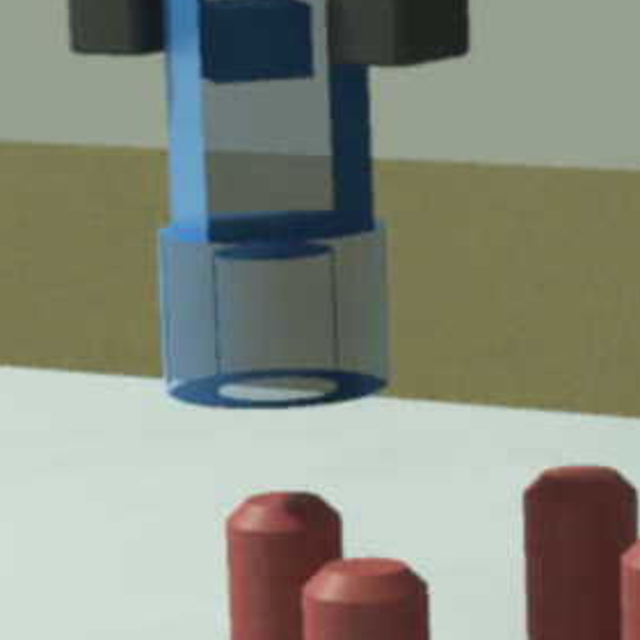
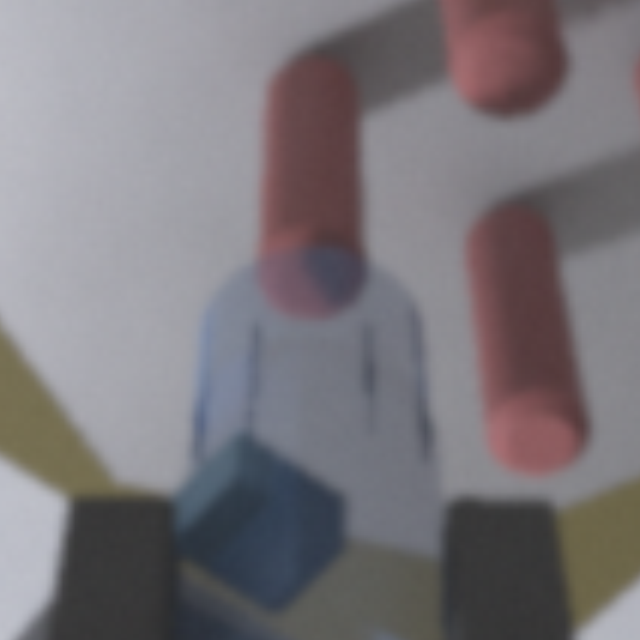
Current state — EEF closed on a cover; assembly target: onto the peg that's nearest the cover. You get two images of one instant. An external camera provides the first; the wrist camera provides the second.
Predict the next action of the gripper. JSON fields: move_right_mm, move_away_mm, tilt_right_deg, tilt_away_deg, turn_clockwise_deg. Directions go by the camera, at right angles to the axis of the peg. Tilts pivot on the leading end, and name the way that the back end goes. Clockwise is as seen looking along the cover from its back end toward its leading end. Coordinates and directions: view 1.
{"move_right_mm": 0.0, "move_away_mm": 0.0, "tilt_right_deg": 0, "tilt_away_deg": 0, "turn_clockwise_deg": 0}
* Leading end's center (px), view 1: (278, 388)
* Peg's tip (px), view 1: (282, 498)
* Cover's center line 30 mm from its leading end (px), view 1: (265, 83)
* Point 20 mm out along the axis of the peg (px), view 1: (274, 298)
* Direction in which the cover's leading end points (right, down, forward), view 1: [0.04, 0.98, 0.20]
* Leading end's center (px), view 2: (312, 342)
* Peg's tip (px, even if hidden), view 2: (312, 284)
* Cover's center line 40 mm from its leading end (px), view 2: (311, 605)
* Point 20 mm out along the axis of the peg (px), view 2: (311, 393)
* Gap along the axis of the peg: 11.0 mm
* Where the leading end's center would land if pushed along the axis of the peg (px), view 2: (312, 284)
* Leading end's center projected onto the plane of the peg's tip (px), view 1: (282, 498)
